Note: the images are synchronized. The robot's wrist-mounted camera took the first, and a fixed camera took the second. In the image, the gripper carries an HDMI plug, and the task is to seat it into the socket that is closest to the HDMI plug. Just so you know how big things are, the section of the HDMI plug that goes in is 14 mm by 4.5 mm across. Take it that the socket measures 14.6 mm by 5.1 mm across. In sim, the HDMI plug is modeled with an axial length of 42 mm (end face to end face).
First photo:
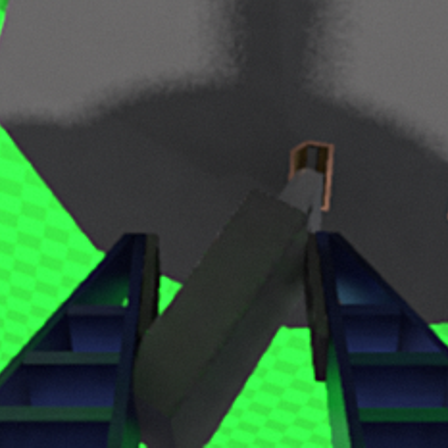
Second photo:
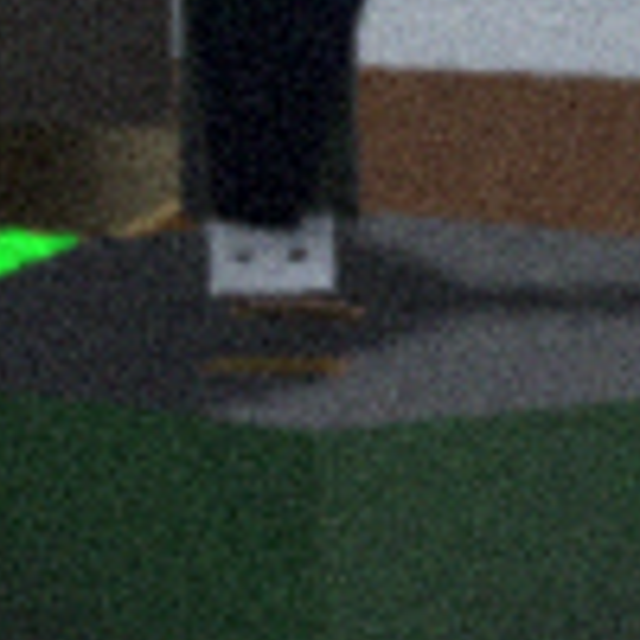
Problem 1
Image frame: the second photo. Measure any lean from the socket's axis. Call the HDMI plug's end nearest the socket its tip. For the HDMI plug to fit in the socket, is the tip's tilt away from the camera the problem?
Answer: No
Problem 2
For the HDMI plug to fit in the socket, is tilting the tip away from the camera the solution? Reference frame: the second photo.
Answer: Yes
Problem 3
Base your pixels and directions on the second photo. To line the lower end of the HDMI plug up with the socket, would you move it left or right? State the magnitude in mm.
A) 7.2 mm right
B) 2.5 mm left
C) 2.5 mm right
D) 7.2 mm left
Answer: C
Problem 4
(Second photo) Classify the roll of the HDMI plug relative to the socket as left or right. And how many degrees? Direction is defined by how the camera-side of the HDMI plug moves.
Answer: 0°
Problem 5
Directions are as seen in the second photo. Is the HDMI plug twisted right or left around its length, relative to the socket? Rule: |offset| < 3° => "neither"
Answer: neither
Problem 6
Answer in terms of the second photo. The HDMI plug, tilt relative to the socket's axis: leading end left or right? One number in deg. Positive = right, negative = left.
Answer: 0
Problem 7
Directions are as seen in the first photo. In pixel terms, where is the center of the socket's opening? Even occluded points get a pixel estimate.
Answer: (310, 175)
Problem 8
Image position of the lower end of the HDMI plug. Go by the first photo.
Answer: (309, 195)
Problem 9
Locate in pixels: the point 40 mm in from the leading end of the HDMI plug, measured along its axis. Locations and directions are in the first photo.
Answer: (160, 417)
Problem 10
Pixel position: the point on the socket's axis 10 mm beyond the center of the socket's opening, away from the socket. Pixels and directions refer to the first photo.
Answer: (302, 228)
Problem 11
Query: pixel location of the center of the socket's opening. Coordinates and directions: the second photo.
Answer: (295, 311)
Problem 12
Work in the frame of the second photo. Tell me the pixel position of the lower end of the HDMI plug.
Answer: (273, 295)
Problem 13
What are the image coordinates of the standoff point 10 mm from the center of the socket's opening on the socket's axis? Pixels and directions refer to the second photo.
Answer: (293, 227)
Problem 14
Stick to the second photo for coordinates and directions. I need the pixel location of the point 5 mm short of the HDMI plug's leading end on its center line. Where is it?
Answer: (272, 252)
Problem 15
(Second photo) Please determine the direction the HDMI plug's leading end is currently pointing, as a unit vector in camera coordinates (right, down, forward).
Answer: [0.02, 0.98, -0.21]
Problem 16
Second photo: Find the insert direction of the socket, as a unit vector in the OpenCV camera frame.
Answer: [0.01, 0.99, 0.17]
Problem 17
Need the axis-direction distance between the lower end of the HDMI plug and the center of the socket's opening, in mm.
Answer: 1.9 mm
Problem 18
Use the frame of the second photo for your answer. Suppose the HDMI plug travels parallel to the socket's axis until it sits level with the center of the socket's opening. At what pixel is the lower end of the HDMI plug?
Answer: (273, 312)
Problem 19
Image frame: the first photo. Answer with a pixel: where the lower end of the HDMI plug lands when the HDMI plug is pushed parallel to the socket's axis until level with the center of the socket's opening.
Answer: (311, 185)
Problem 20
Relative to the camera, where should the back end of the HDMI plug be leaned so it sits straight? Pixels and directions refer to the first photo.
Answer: Toward the camera
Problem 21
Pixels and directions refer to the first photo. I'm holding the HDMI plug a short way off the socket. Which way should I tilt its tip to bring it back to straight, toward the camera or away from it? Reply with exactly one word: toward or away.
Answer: away
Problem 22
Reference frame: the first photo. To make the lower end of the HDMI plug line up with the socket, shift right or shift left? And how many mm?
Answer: Left, 0.3 mm
